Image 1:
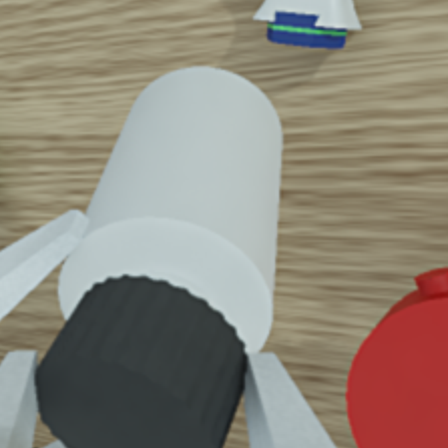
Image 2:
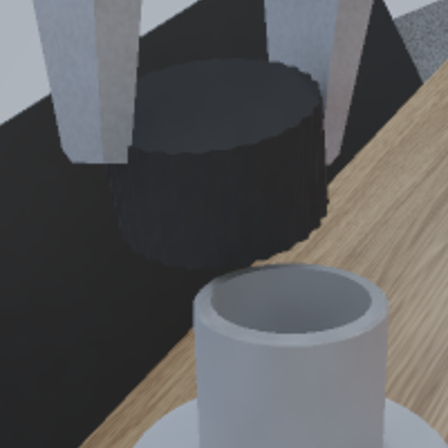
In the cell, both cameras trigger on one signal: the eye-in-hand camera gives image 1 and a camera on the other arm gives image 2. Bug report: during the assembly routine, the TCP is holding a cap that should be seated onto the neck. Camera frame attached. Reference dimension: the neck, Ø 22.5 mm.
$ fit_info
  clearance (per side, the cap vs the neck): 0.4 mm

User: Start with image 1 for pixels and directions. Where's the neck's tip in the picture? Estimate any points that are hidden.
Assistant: (141, 395)
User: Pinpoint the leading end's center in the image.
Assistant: (161, 343)
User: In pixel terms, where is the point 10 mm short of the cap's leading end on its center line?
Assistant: (135, 396)
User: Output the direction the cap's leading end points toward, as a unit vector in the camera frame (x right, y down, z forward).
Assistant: [0.38, -0.58, 0.72]
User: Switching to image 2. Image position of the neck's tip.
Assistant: (291, 297)
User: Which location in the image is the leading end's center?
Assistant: (224, 209)
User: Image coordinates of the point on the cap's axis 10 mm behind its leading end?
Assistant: (214, 140)
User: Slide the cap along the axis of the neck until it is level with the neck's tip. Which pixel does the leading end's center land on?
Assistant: (225, 248)
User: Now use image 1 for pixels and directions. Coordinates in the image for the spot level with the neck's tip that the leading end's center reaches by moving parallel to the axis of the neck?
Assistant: (167, 318)
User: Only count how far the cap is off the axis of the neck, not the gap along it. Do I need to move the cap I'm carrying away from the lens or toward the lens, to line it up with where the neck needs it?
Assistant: I need to move it away from the lens.
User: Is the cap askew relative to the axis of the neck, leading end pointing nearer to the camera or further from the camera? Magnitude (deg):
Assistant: 9 deg nearer
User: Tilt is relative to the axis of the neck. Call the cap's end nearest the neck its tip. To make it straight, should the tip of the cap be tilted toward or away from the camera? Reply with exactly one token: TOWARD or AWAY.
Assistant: AWAY
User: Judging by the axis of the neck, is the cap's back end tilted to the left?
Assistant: yes
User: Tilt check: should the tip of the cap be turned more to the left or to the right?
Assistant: left
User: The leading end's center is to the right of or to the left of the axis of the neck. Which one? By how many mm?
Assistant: 1 mm right
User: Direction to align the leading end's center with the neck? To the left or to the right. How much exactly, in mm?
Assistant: 1 mm left
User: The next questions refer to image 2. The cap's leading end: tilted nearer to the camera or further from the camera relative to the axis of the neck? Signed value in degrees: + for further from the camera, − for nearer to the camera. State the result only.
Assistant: +13
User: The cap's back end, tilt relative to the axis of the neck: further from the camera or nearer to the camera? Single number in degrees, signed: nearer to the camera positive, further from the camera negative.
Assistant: +13
